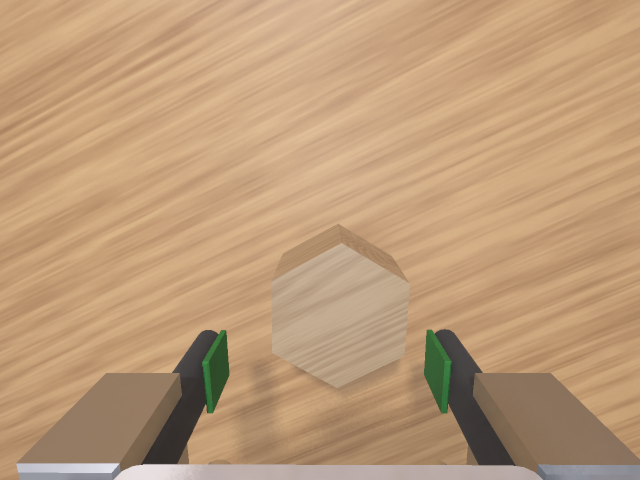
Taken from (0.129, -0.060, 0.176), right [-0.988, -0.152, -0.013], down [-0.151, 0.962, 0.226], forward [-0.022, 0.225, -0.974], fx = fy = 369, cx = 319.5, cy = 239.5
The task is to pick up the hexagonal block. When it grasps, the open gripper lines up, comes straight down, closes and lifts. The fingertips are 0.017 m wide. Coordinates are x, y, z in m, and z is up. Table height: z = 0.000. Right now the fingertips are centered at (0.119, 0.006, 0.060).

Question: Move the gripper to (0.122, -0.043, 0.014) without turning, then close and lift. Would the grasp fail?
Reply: Yes

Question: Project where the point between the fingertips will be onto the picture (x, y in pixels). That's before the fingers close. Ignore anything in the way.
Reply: (335, 195)

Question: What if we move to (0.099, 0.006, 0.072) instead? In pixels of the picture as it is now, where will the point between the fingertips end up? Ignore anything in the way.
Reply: (387, 380)

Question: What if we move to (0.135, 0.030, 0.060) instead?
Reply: (270, 404)

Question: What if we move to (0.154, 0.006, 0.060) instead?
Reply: (224, 337)

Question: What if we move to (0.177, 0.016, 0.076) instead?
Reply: (133, 380)

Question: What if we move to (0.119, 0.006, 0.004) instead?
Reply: (325, 293)

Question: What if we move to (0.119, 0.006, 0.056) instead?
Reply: (326, 346)

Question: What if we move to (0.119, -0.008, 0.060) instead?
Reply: (332, 315)

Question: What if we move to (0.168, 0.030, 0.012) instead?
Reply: (216, 329)
